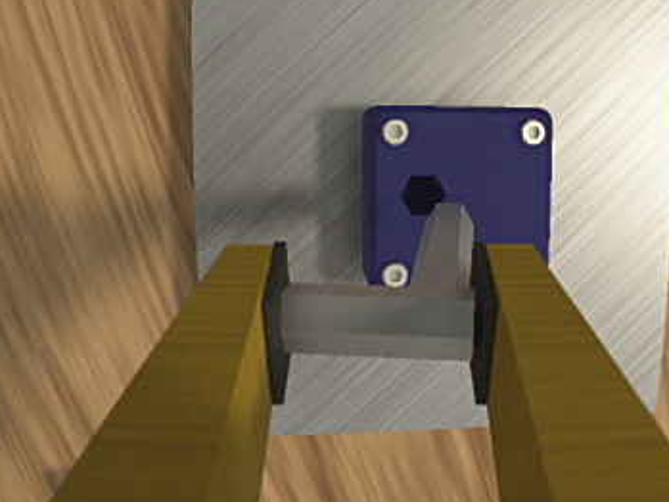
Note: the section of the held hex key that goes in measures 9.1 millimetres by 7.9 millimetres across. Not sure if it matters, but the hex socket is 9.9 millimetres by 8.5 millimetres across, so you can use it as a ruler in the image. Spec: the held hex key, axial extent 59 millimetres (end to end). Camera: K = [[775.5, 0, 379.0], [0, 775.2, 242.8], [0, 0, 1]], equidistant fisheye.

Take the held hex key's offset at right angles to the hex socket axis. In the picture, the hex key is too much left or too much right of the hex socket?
Too much right

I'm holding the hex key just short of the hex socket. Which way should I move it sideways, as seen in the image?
Left.

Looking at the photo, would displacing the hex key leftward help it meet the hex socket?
Yes

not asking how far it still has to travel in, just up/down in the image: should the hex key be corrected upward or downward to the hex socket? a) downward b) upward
b

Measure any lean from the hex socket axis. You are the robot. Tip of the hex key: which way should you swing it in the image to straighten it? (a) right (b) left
b

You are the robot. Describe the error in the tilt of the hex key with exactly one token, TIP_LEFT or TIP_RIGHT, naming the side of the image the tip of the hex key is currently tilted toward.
TIP_RIGHT

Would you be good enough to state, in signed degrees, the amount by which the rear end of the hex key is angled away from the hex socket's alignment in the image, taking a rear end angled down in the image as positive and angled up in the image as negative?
+5°

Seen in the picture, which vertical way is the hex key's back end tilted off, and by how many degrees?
Down, 5°
